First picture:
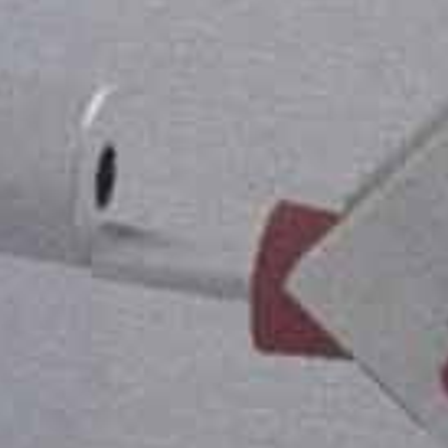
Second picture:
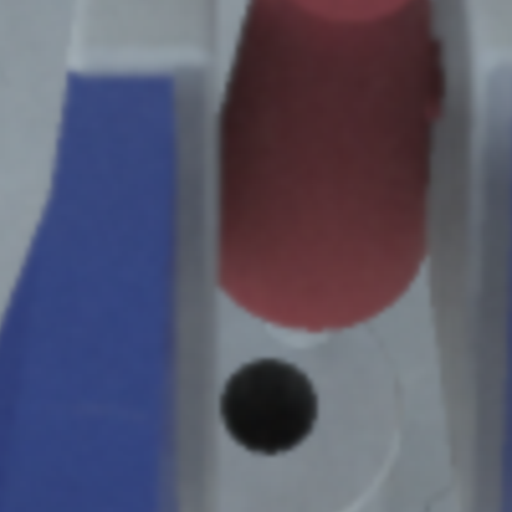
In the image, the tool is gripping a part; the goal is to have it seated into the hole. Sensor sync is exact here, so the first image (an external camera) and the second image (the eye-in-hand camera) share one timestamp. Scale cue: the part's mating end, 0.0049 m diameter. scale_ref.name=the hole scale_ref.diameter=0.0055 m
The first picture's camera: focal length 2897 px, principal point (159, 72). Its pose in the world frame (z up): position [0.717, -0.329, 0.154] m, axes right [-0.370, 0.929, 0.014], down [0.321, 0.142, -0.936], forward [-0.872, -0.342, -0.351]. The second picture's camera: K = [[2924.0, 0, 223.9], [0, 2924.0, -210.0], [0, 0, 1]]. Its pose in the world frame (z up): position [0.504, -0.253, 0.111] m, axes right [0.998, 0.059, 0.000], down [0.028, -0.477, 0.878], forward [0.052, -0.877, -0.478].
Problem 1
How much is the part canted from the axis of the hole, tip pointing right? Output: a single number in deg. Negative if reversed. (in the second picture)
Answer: -1
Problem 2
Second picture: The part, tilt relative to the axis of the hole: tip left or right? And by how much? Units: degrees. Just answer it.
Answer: Left, 1°
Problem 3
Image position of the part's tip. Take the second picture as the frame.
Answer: (301, 307)
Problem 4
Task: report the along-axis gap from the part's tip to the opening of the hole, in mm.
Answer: 0.2 mm
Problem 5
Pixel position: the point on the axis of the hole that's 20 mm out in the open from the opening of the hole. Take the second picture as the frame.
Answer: (274, 289)
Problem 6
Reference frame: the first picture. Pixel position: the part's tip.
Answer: (99, 249)
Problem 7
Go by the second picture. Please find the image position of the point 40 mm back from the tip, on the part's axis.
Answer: (338, 22)
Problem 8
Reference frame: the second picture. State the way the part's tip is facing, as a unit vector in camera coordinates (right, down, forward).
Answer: [-0.02, 0.48, 0.88]
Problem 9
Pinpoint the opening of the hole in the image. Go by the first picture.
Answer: (105, 176)
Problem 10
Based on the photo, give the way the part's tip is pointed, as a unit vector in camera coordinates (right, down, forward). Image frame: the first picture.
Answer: [-0.94, -0.13, 0.31]
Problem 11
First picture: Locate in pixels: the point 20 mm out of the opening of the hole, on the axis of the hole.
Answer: (343, 210)
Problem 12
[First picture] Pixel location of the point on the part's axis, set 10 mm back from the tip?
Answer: (216, 267)
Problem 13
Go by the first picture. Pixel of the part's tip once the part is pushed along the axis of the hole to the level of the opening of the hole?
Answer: (97, 249)
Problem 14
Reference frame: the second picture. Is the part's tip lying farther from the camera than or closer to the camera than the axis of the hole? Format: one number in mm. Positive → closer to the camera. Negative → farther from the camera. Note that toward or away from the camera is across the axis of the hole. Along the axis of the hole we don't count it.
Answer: -5.8
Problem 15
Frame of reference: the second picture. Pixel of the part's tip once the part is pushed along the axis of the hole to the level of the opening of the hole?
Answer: (301, 308)
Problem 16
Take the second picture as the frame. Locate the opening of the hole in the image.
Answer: (269, 406)
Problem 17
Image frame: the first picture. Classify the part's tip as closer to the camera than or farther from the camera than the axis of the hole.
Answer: Farther
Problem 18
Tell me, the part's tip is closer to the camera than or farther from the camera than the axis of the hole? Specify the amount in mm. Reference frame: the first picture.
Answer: Farther, 0.7 mm
